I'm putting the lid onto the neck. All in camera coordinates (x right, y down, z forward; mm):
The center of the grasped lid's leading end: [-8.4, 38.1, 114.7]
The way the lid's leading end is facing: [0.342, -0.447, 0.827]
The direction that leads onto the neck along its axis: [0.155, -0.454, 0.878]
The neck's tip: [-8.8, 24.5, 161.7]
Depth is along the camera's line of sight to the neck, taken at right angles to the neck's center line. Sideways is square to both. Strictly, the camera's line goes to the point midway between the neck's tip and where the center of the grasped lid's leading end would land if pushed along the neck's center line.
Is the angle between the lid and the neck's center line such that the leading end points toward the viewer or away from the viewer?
Toward
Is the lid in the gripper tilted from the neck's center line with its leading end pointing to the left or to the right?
Right
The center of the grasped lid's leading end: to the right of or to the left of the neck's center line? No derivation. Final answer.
Right
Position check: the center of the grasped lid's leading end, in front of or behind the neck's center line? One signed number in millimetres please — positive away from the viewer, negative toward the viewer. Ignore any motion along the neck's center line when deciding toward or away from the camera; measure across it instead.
-11.3
